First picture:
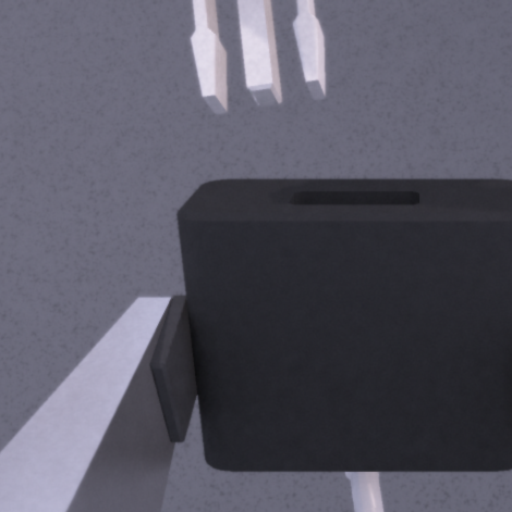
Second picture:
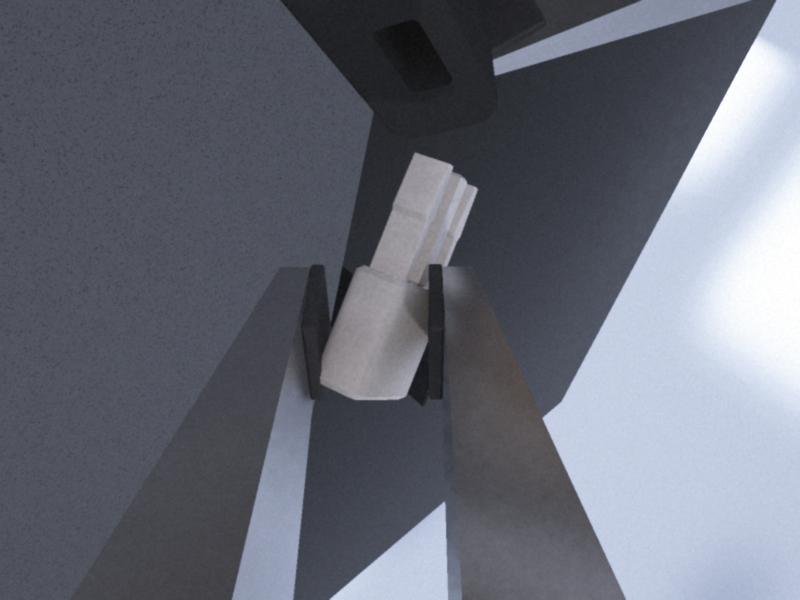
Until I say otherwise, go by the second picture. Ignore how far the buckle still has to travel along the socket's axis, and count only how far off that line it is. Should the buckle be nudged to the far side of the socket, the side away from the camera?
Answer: No

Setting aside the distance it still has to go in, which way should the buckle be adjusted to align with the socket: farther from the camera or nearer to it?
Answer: Nearer

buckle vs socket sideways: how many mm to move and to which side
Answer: 4 mm, left

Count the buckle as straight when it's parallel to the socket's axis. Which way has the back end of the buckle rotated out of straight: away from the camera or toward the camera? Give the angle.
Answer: Away from the camera, 17°

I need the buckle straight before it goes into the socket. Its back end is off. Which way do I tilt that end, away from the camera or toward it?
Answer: Toward the camera.

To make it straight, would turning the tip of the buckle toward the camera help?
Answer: No

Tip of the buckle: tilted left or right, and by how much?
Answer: Right by 27°
